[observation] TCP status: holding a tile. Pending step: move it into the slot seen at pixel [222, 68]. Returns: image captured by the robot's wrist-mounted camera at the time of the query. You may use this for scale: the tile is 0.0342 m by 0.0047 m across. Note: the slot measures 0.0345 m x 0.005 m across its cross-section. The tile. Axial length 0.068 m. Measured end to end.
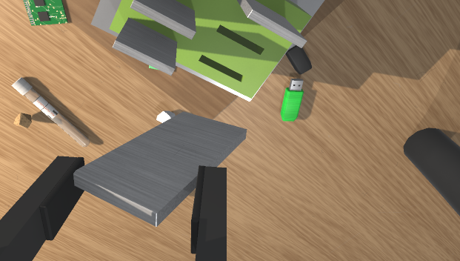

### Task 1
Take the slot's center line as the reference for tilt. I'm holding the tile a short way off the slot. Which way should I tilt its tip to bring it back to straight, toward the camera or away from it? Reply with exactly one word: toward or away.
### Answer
toward

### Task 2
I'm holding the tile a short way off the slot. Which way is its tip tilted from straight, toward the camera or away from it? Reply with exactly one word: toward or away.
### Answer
away

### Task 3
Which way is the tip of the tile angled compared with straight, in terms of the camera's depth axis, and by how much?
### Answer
Away from the camera, 19°

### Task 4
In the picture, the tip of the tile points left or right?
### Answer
right

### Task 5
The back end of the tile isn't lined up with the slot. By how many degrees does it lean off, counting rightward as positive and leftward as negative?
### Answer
-28°

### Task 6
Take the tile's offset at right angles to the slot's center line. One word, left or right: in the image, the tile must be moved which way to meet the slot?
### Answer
right

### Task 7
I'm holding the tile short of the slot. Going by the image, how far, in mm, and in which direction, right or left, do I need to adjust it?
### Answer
10.5 mm, right

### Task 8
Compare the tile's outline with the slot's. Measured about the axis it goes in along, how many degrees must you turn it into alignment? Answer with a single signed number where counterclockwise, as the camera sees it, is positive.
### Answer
-28 degrees

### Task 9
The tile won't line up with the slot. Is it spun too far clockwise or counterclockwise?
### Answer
It's spun 28° too far counterclockwise.

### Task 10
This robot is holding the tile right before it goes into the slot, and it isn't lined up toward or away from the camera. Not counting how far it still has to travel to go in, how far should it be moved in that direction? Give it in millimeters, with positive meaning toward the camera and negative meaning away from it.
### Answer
-5.2 mm
